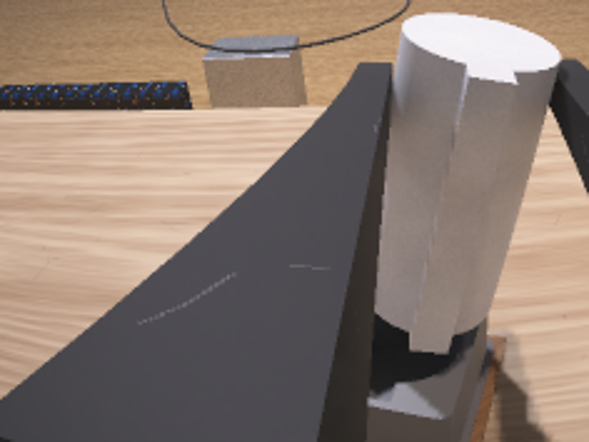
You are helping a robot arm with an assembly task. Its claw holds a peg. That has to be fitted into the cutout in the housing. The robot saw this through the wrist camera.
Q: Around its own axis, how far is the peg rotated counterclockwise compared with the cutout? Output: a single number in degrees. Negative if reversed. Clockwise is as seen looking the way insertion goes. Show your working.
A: Across its leading end, its midline runs from (362, 281) to (490, 296)
Matched to the cutout, that would run from (366, 270) to (490, 307)
So it's rolled about 16° counterclockwise
Answer: +16
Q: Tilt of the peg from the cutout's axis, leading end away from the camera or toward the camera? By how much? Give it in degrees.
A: away, 3 deg
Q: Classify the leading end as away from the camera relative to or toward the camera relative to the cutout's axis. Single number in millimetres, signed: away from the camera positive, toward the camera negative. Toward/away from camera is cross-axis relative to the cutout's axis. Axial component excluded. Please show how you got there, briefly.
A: Leading end at (427, 289), cutout at (395, 333)
Gap along the axis ≈ 10.5 mm
Pushed straight in, it lands at (428, 320)
Its miss has a component of 12.0 px away from the camera
Scale that way ≈ 2.61 px/mm
Offset = 12.0 / 2.61 = 4.6 mm
Answer: +4.6
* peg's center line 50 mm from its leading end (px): (467, 109)
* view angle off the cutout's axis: 47 deg
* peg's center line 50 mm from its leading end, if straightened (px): (423, 102)
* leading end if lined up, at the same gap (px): (393, 302)
